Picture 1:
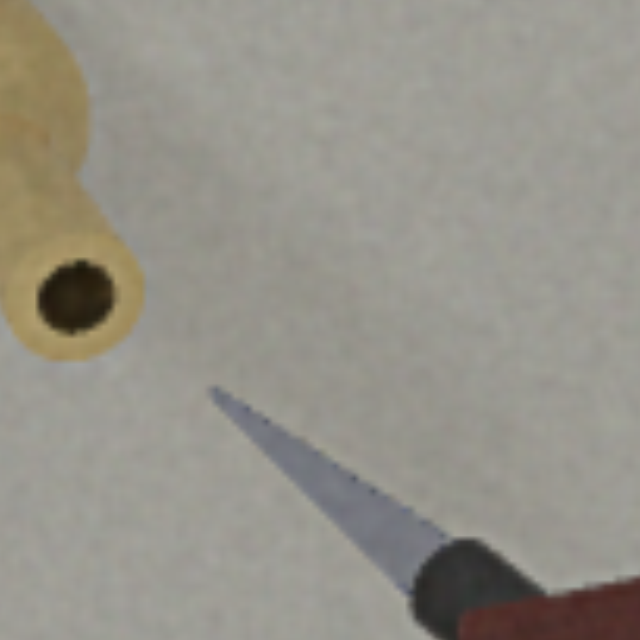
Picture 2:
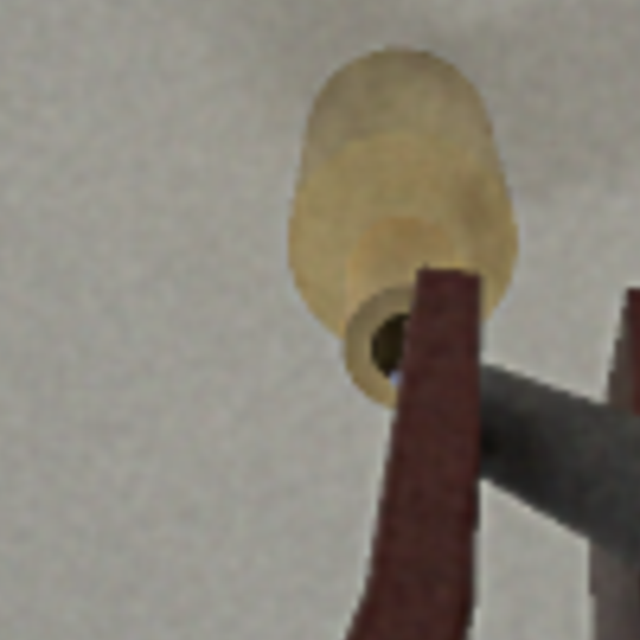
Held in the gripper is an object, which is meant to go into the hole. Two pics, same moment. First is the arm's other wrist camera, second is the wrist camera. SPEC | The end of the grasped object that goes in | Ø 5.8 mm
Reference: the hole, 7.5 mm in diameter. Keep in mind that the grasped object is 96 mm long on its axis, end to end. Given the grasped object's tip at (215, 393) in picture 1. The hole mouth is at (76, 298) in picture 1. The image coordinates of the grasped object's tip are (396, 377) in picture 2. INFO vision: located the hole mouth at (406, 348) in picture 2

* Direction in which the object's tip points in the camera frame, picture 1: [-0.65, -0.41, 0.64]
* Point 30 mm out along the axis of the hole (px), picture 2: (410, 437)
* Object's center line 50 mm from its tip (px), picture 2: (520, 435)
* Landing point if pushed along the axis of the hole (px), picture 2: (394, 297)
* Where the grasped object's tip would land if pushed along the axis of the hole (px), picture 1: (119, 257)
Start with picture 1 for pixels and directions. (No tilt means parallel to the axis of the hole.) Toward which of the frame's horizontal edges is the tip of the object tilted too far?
Toward the top edge
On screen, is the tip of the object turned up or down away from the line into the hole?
up
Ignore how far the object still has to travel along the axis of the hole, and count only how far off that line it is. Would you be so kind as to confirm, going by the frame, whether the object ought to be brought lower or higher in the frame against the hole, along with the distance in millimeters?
Lower, 3.3 mm
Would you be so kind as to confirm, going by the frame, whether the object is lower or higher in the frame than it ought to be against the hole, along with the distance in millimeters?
Higher, 3.3 mm
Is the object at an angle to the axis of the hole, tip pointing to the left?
Yes
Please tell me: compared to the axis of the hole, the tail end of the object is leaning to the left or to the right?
Right
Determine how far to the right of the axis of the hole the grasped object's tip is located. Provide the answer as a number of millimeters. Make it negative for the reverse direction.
4.4
